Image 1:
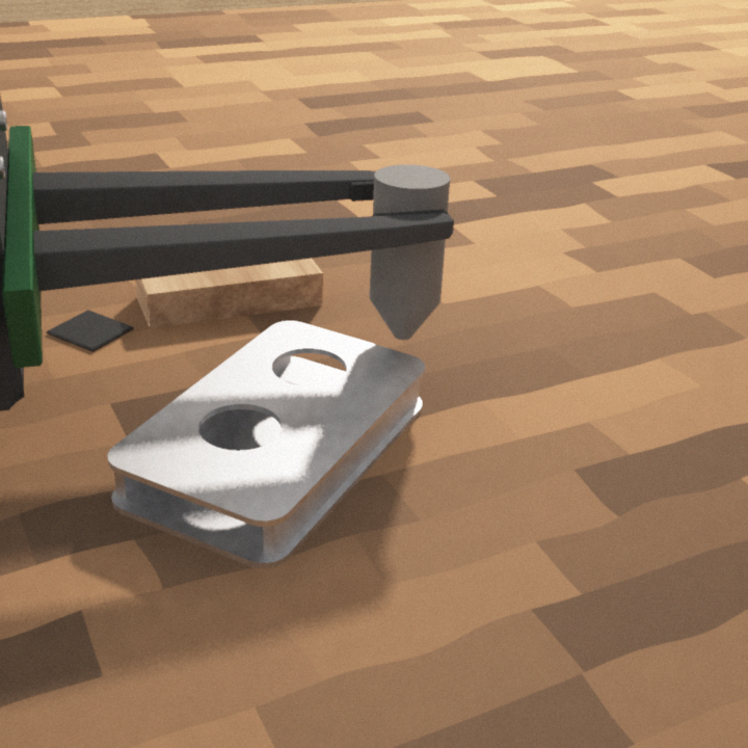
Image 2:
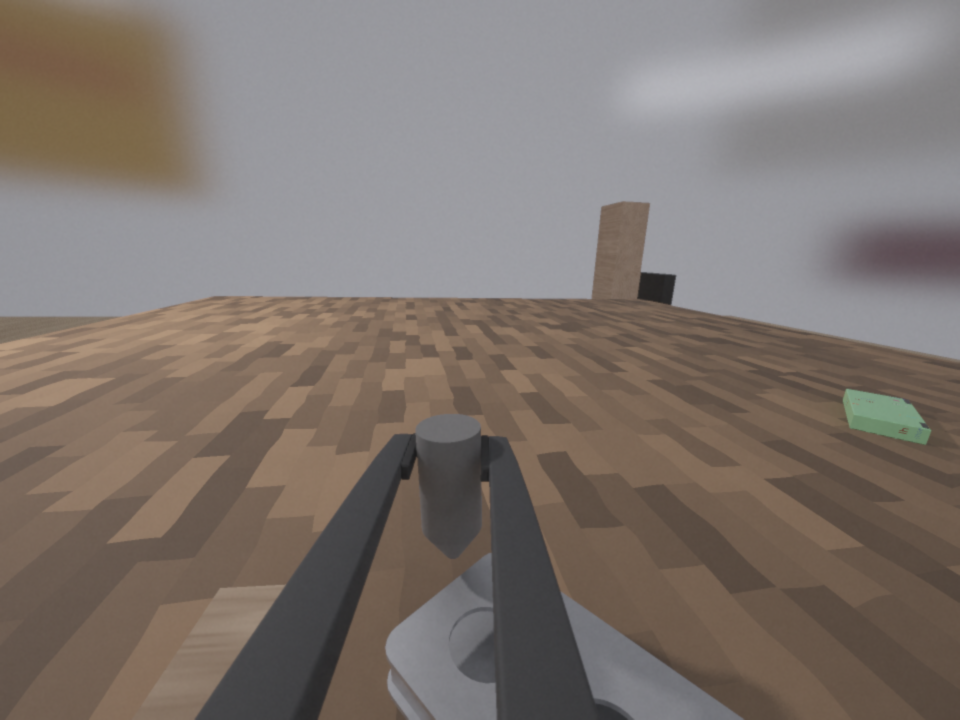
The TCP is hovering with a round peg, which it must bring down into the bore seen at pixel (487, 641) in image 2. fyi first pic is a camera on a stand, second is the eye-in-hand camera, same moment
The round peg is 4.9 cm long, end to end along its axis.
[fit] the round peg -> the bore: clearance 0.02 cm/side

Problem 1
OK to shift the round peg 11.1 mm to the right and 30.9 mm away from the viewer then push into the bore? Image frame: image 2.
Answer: Not yet. That move goes the wrong way. Swing the round peg's back end 2° to the right, pivoting on its tip. Shift the round peg 11.1 mm to the right and 30.9 mm toward the viewer. Then push it straight in.
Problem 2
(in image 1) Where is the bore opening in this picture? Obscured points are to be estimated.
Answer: (309, 366)
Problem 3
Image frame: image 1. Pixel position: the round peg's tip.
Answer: (402, 336)
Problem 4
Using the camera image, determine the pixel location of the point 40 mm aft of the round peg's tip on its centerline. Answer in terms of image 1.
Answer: (410, 206)
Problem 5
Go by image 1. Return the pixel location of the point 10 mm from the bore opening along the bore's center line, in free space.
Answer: (310, 335)
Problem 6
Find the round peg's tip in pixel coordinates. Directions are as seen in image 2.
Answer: (453, 553)
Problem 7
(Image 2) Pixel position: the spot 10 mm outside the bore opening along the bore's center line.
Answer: (488, 612)
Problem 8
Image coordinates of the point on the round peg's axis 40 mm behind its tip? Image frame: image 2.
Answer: (449, 451)
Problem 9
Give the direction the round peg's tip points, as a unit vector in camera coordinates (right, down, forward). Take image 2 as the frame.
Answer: [0.01, 0.96, 0.27]
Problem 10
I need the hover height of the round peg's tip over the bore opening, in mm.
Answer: 0.3 mm
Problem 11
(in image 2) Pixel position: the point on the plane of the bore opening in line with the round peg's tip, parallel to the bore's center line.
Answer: (453, 554)
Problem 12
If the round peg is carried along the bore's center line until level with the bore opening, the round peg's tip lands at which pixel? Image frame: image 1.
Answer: (402, 336)
